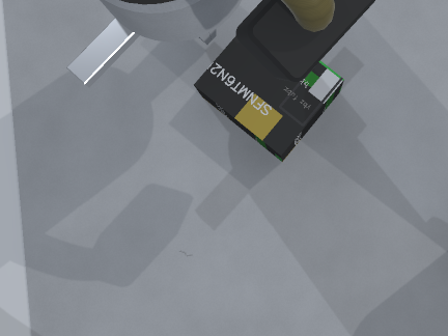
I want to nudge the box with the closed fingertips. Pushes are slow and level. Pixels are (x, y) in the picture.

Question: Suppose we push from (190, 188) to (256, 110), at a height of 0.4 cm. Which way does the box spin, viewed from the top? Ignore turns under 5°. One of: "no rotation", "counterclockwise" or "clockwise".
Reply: no rotation
